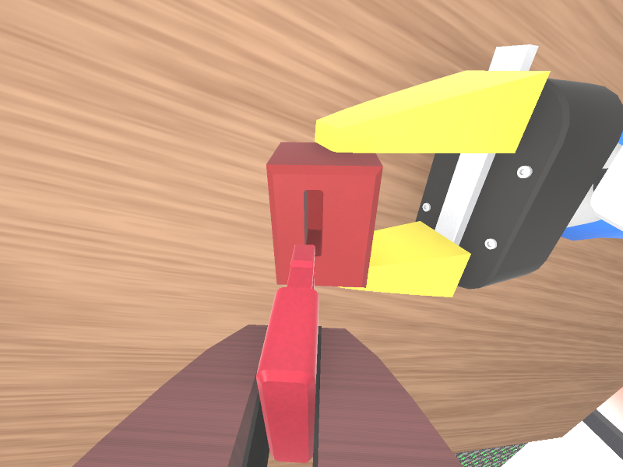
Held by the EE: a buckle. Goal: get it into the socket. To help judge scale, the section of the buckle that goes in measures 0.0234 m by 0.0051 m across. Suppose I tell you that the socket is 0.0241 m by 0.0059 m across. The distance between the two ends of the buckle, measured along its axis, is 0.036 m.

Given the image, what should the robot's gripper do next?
Shift the buckle 0.8 mm right and 5.3 mm closer to the camera. Then push it straight in.

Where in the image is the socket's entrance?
(313, 225)

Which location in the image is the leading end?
(305, 277)

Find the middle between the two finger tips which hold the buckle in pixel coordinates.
(298, 352)

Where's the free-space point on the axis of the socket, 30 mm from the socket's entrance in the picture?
(307, 291)

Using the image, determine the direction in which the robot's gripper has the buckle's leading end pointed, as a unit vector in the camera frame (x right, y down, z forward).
[0.05, -0.52, 0.85]

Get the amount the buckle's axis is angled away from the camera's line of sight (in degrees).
41

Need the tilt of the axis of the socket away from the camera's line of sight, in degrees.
30

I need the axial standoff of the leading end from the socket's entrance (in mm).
19.0

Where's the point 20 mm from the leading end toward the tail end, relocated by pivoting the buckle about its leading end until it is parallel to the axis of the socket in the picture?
(298, 341)

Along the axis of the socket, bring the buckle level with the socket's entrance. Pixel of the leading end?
(309, 239)

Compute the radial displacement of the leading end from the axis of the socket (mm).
5.4
